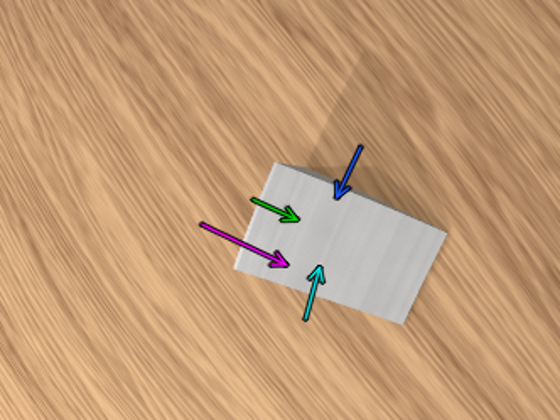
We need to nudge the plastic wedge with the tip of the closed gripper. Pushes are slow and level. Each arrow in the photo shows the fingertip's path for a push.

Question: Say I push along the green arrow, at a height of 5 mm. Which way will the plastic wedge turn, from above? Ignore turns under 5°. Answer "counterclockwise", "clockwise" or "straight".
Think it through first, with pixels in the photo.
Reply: The push goes from (252, 199) to (296, 219).
In the photo, it goes mostly right.
The center of mass is at (325, 236). Projected to the push's height, it's at (331, 235).
The push's line passes through the center of mass.
Pushing right, through the center of mass, slides it with almost no turn.
Answer: straight
